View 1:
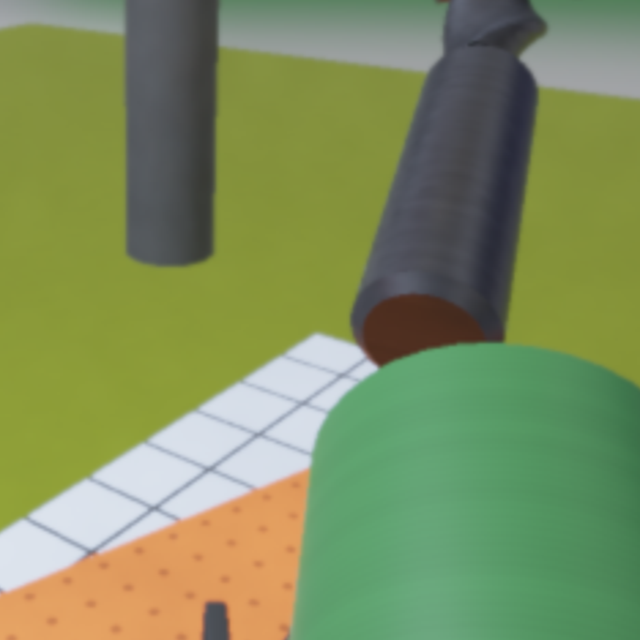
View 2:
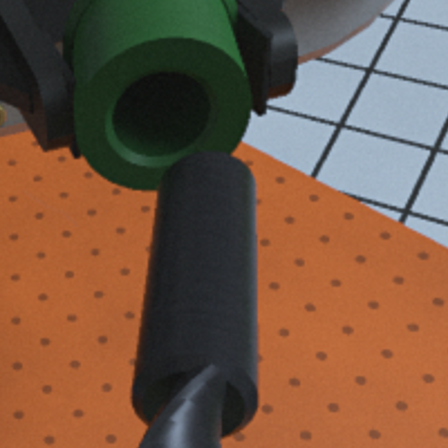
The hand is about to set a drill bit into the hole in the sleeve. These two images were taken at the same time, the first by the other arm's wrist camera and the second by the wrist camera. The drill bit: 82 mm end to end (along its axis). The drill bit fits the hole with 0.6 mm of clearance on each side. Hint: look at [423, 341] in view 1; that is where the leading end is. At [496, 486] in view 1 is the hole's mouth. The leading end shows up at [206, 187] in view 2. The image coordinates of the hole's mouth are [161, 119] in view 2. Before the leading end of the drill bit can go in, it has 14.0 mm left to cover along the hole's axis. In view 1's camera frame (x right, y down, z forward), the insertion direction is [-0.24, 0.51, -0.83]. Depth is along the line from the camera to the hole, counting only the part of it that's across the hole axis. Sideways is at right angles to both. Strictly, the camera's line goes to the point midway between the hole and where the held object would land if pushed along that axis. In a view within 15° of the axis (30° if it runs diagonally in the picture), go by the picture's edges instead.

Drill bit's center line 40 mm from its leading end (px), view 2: [191, 433]
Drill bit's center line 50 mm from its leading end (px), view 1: [494, 31]
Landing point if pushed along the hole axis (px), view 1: [422, 495]
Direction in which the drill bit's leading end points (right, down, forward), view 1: [-0.36, 0.52, -0.78]

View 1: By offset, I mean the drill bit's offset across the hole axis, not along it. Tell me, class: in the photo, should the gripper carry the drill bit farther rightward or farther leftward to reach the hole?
It should carry it farther rightward.

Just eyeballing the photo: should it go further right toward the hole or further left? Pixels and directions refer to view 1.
It should go further right.
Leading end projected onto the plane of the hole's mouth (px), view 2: [193, 127]

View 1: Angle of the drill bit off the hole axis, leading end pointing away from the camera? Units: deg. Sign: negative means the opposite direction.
1

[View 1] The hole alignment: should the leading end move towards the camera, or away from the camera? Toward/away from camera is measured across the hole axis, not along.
Towards
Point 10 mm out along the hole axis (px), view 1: [488, 370]

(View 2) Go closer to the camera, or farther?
Closer.

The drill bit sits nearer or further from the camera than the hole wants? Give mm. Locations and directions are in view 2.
Further, 2.3 mm.
